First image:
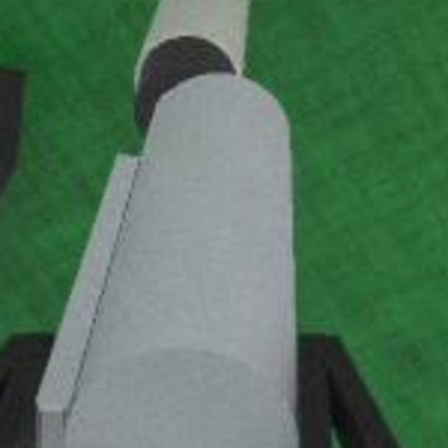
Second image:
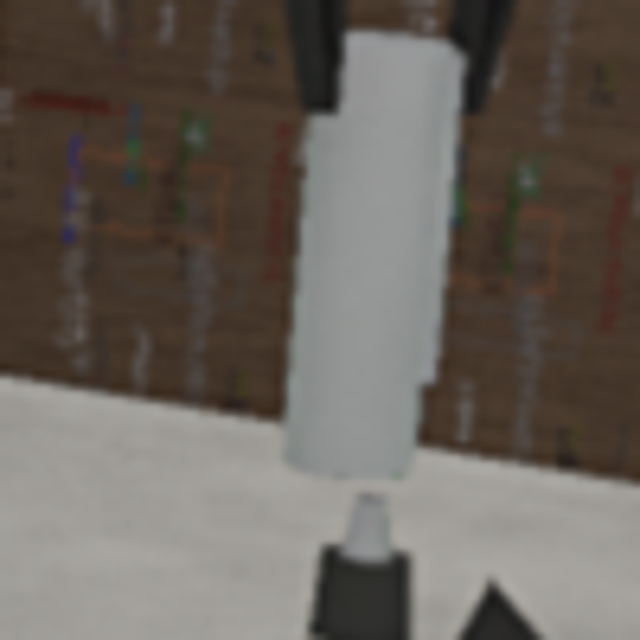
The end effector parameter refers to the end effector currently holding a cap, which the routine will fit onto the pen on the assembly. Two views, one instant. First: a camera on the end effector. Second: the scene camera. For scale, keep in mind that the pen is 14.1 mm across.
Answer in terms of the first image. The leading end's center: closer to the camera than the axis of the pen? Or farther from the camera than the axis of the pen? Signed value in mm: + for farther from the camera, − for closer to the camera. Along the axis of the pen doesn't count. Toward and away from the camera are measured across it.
-2.8
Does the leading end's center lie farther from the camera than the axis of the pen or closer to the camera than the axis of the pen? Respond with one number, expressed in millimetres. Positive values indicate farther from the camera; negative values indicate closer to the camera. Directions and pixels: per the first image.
-2.8
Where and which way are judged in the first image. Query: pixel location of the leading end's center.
(219, 138)
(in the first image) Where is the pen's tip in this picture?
(176, 136)
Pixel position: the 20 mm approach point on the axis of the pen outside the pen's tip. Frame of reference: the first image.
(160, 208)
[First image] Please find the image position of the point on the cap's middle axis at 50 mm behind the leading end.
(189, 390)
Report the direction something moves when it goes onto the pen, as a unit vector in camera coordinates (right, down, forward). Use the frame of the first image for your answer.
[-0.05, -0.33, 0.94]
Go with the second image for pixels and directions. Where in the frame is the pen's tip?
(371, 497)
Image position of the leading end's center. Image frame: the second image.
(347, 467)
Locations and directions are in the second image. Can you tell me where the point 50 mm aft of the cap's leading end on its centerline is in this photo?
(379, 93)
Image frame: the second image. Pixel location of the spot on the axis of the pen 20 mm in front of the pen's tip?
(384, 351)
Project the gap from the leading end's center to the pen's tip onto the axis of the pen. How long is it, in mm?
4.9 mm
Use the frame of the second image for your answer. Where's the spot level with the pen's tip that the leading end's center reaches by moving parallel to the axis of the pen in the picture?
(344, 503)
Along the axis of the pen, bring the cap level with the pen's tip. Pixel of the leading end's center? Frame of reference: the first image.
(221, 123)
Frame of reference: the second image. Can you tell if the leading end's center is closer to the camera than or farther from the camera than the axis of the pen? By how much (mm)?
Closer, 4.9 mm
